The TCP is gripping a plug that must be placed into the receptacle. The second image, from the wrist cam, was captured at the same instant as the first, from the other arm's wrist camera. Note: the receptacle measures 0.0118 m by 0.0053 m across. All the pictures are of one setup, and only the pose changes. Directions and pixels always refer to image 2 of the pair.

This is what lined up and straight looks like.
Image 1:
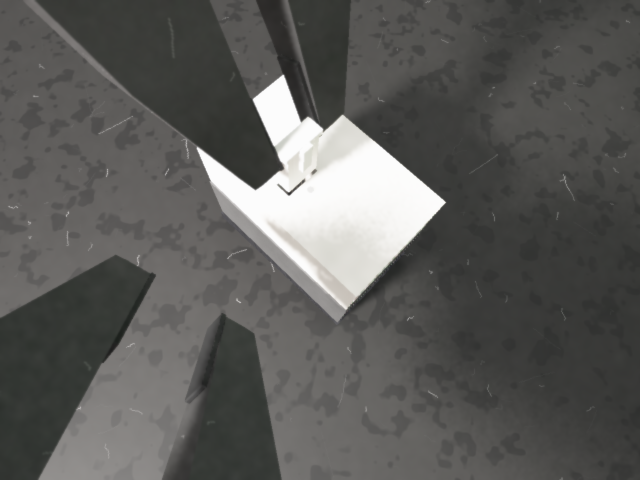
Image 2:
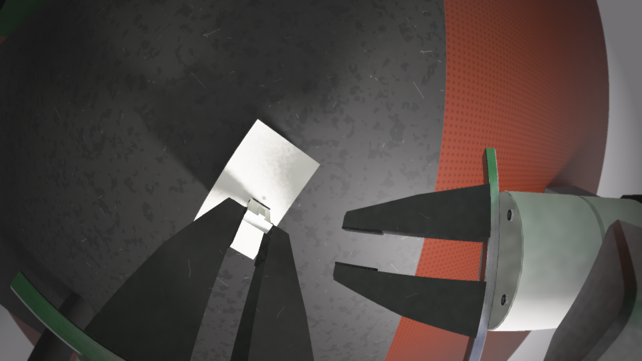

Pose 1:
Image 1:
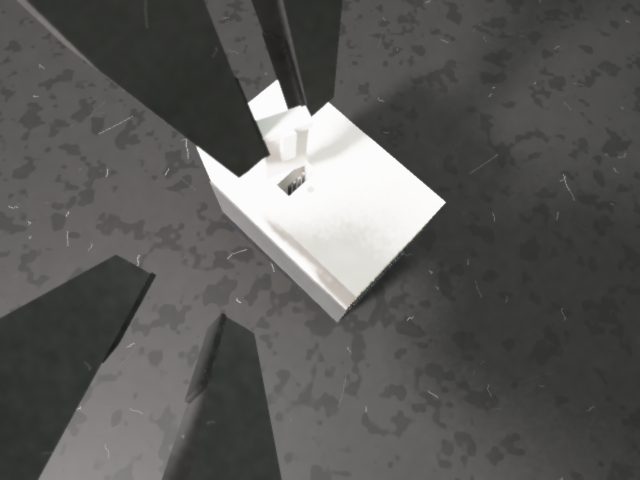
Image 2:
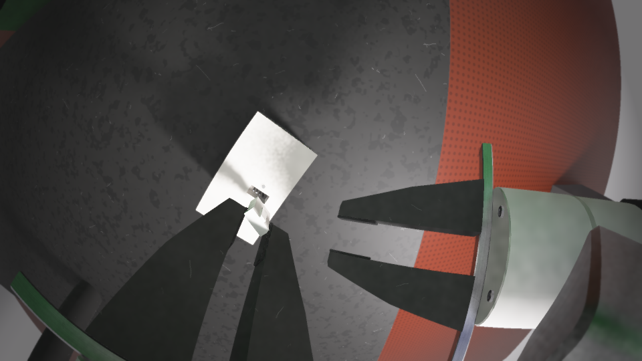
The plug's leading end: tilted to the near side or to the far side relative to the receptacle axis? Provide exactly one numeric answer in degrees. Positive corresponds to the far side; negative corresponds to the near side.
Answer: 1

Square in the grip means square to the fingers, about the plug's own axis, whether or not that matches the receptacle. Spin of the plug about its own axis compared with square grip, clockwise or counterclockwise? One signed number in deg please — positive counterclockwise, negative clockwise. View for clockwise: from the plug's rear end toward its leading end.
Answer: -22

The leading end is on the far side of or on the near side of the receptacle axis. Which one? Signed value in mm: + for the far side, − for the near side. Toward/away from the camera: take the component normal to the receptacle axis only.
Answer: 3.2
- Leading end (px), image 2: [260, 207]
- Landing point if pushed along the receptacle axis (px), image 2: [261, 200]
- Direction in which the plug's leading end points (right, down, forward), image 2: [-0.18, -0.25, 0.95]

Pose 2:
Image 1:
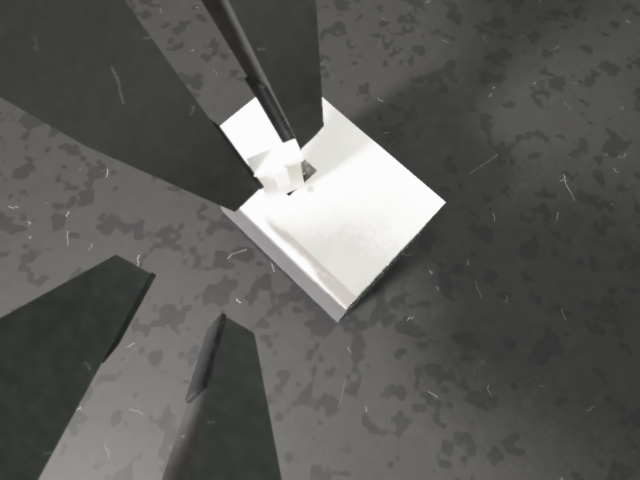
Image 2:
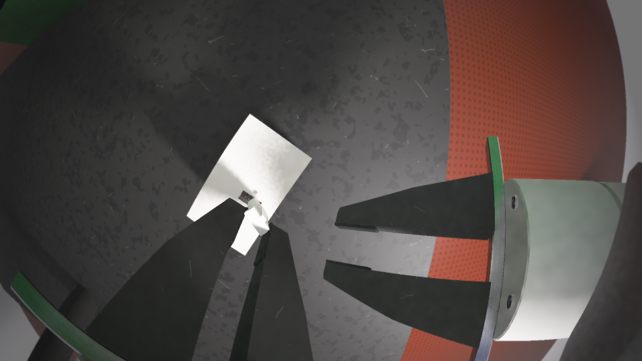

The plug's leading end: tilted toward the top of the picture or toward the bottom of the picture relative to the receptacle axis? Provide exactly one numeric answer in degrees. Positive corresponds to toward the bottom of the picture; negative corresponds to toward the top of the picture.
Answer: -4

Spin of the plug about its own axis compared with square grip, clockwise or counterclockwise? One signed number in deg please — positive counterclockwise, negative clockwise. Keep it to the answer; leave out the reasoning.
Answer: -23

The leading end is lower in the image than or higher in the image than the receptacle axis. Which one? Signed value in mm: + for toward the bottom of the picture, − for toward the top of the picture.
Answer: 3.2
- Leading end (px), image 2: [258, 207]
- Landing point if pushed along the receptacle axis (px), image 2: [258, 206]
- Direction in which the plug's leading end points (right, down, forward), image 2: [-0.26, -0.22, 0.94]

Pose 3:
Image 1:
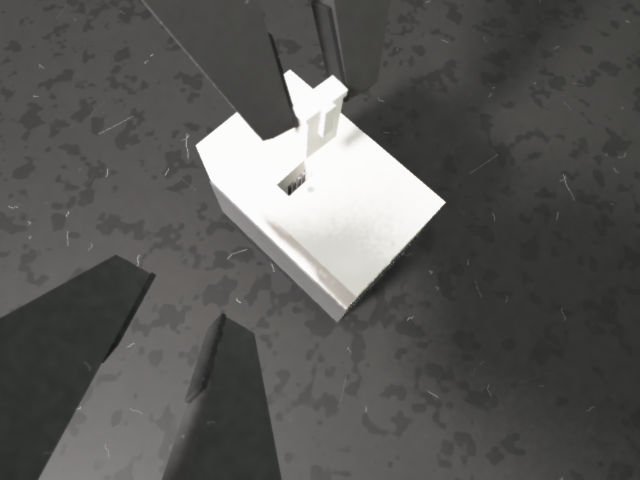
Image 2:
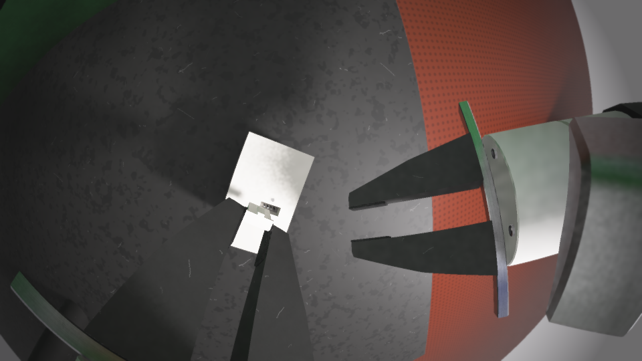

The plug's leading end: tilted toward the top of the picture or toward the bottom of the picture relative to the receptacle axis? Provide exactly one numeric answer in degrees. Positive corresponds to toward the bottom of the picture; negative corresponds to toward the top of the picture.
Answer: 0

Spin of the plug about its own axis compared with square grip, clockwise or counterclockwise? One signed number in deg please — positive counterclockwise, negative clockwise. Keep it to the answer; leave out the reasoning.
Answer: 10

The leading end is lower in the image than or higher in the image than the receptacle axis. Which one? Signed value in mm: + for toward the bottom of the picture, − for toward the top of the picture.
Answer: -2.6
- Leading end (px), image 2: [257, 209]
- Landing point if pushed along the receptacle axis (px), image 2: [257, 204]
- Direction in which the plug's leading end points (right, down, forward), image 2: [-0.29, -0.15, 0.94]

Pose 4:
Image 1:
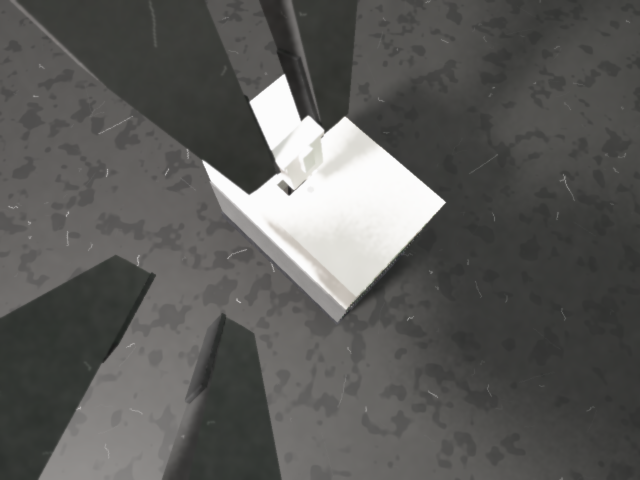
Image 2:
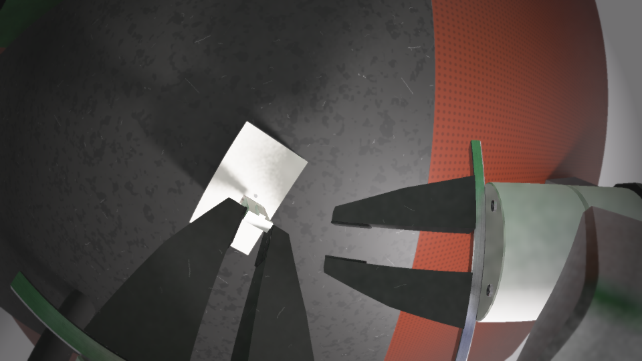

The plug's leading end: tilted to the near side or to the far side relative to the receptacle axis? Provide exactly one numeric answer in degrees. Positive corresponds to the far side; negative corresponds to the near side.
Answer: -2

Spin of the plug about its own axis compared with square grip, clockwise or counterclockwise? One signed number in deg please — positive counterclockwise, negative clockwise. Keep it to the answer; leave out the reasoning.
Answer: 0

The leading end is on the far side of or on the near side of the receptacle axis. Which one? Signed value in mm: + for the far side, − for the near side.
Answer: -2.4
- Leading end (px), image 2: [252, 205]
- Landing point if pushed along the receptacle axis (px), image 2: [253, 200]
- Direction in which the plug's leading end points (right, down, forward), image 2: [-0.40, -0.29, 0.87]
